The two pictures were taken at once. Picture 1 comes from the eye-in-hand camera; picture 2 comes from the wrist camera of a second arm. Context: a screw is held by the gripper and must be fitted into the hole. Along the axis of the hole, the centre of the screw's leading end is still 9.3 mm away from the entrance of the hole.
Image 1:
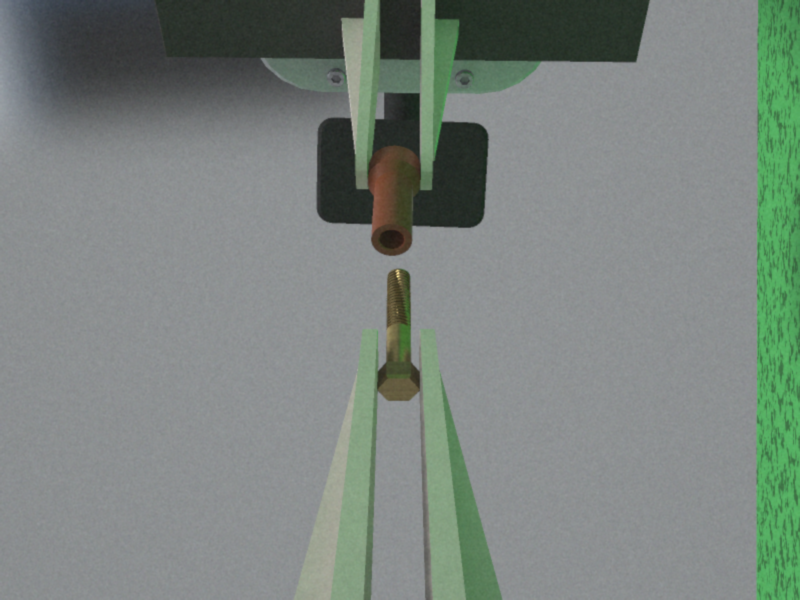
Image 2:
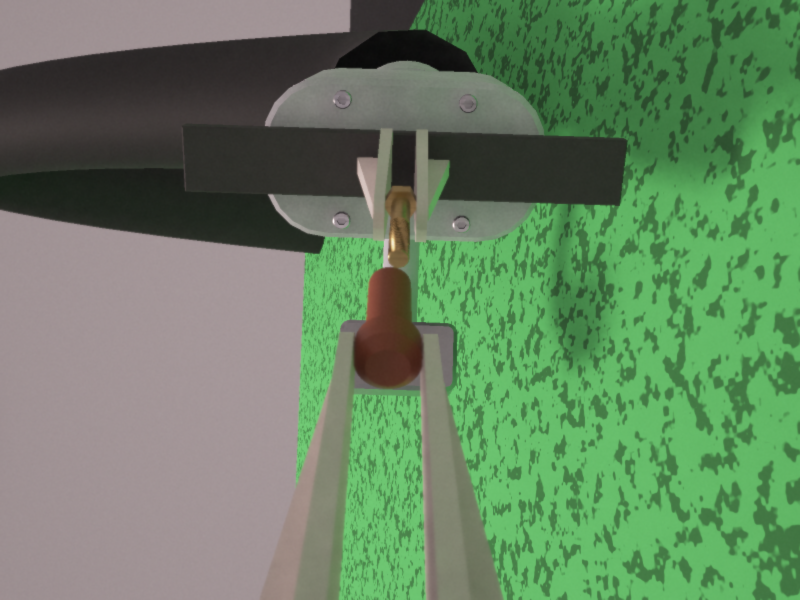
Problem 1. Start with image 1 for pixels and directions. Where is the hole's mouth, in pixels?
(391, 240)
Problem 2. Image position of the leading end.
(398, 276)
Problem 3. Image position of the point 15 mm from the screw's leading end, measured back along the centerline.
(398, 344)
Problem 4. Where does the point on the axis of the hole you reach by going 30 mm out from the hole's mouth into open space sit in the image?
(386, 368)
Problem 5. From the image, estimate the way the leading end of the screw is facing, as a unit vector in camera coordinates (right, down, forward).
[0.00, -0.72, 0.69]
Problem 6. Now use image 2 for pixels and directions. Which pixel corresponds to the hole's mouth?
(389, 285)
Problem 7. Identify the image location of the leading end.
(398, 259)
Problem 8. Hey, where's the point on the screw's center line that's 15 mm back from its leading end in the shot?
(400, 219)
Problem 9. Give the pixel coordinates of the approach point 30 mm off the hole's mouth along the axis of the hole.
(391, 210)
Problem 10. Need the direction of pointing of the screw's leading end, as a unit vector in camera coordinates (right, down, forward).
[-0.02, 0.56, -0.83]
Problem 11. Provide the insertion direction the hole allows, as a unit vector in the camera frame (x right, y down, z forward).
[0.00, 0.52, -0.86]
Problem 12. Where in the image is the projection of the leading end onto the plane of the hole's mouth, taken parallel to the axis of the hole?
(398, 285)
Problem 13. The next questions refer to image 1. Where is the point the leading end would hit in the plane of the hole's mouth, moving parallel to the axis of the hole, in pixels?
(399, 240)
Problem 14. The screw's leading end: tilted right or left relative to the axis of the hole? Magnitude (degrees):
1.1° left
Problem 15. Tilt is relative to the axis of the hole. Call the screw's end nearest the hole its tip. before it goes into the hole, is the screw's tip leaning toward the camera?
yes
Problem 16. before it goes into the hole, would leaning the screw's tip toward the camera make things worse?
yes
